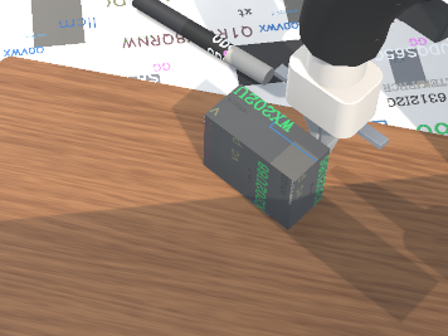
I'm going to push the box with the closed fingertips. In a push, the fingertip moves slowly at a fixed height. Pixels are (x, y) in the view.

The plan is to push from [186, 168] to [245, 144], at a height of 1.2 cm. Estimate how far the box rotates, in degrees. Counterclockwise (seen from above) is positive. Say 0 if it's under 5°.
-43
